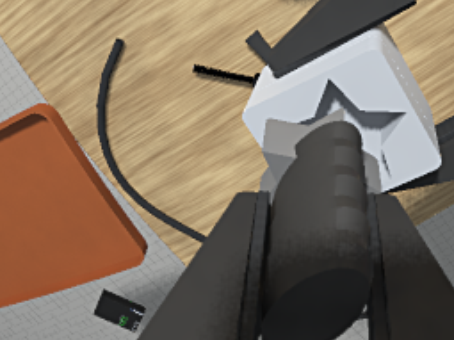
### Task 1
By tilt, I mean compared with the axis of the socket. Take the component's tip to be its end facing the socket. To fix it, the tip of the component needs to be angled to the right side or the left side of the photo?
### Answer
It needs to be angled to the right side.
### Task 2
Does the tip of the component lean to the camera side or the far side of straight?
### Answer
It leans to the camera side, by 7°.
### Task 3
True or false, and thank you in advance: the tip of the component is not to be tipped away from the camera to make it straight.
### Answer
False
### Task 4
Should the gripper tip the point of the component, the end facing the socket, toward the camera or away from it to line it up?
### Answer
Away from it
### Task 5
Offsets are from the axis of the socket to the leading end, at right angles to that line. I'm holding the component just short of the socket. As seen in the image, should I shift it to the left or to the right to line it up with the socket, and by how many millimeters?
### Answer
To the right, 5.2 mm
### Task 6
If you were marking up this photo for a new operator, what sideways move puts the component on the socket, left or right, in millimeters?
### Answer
Right, 5.2 mm
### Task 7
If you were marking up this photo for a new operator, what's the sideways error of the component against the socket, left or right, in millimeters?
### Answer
Left, 5.2 mm
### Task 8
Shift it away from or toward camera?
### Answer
Away
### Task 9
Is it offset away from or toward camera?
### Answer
Toward
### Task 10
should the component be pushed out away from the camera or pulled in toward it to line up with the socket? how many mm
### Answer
pushed out away from the camera, 4.4 mm
